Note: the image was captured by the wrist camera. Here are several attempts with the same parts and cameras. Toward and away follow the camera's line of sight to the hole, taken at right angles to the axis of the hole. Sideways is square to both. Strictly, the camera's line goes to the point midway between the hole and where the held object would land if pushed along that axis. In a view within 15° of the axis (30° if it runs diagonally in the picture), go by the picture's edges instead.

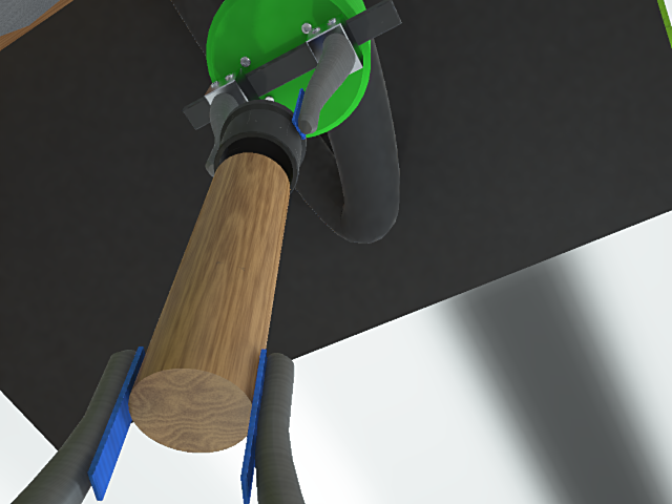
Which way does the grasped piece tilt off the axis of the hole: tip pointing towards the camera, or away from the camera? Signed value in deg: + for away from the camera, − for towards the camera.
0

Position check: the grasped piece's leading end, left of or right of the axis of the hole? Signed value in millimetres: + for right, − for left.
0.0
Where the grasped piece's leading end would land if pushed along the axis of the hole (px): (256, 171)

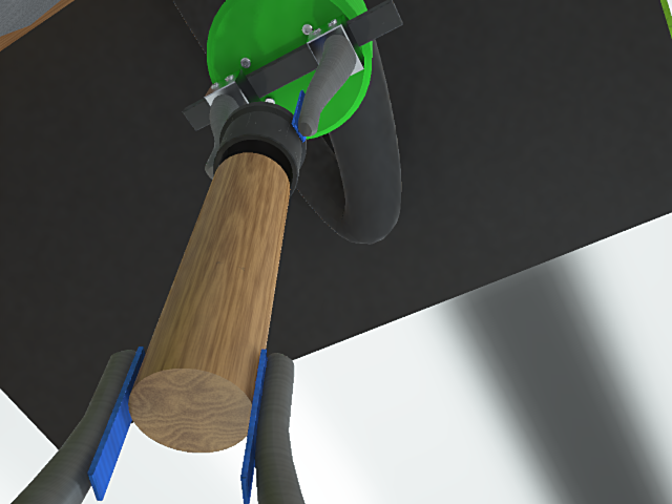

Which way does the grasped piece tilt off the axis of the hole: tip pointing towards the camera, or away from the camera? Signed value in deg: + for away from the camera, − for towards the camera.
0

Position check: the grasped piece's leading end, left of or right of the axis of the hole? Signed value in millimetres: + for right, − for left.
0.0
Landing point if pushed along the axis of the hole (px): (255, 173)

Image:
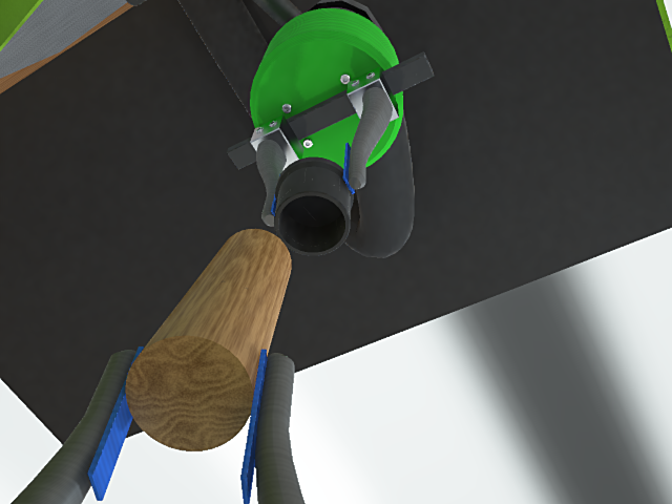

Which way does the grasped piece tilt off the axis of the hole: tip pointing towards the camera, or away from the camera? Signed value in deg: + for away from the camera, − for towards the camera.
+20

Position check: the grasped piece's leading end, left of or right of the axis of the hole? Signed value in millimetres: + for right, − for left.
-18.0
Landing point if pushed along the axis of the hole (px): (263, 225)

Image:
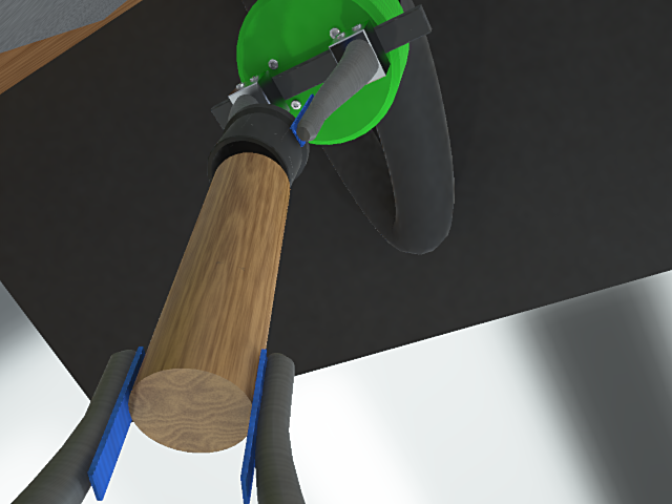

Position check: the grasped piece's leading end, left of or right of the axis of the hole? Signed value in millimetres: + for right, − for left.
+3.1
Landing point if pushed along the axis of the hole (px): (257, 177)
